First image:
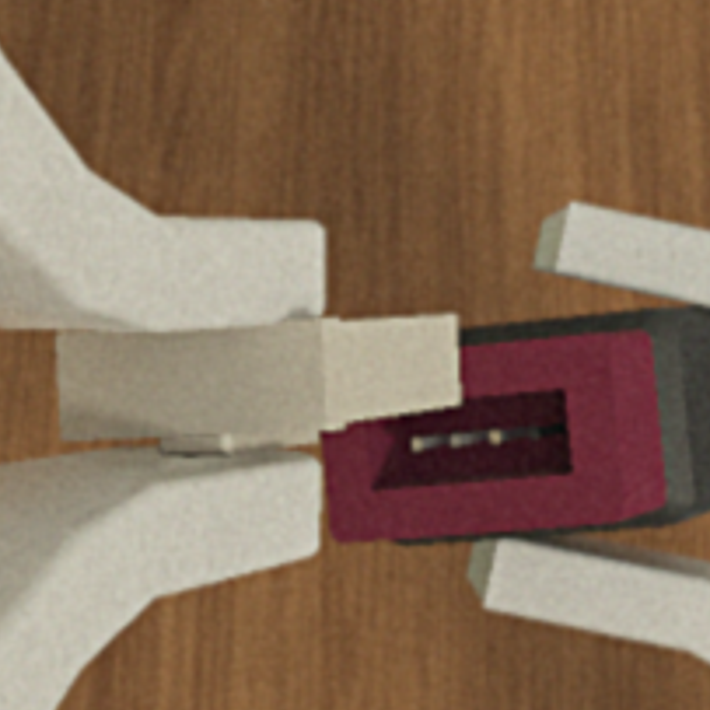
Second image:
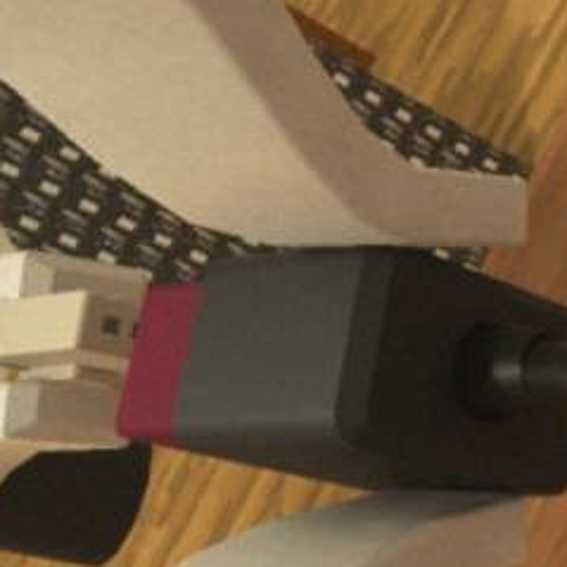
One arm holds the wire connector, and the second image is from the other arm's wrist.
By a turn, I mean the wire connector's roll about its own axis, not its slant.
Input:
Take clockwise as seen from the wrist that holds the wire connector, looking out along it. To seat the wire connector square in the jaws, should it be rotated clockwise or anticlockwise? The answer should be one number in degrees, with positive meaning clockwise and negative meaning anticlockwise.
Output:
4

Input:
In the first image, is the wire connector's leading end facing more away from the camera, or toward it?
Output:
away
